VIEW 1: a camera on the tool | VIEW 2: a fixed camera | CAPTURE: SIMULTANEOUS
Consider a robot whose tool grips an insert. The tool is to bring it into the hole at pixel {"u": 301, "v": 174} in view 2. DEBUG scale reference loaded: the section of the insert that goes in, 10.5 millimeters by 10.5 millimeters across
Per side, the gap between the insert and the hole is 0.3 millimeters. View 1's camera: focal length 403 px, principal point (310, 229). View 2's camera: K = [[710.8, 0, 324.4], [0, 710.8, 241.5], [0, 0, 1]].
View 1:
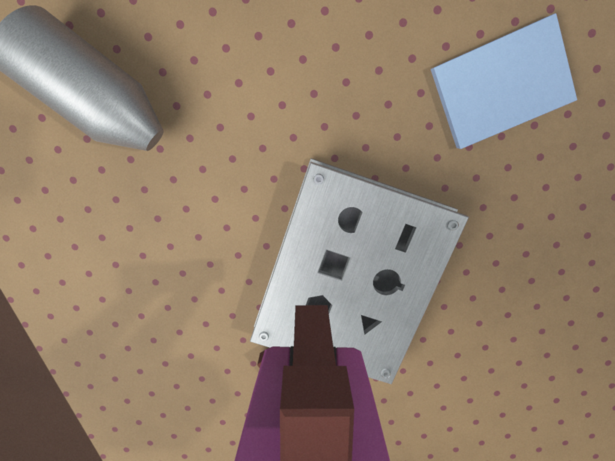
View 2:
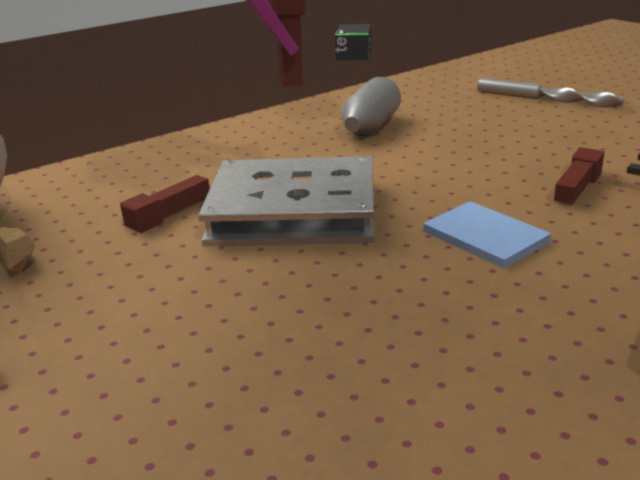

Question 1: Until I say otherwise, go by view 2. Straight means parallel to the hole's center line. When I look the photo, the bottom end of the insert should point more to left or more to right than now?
right

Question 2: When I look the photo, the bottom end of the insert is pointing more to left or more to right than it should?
left

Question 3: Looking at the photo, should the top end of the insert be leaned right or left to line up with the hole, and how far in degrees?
Left, 2°

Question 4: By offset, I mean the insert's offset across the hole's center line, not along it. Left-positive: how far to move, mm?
-2 mm

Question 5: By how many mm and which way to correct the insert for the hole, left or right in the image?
2 mm right

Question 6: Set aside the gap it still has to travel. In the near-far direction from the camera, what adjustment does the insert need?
Move it nearer the camera.
